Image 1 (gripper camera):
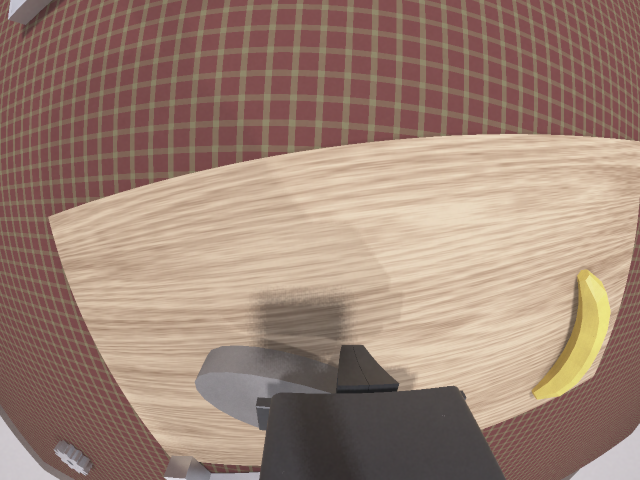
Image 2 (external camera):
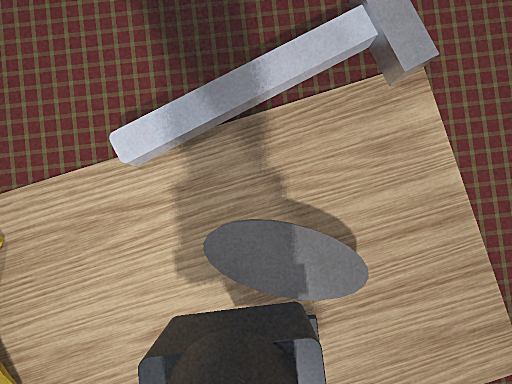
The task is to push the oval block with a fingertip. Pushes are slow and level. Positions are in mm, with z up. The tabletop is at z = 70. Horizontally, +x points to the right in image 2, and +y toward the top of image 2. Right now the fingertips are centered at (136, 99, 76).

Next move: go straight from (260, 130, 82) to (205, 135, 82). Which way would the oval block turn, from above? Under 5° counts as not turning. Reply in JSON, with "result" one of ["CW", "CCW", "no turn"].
{"result": "no turn"}
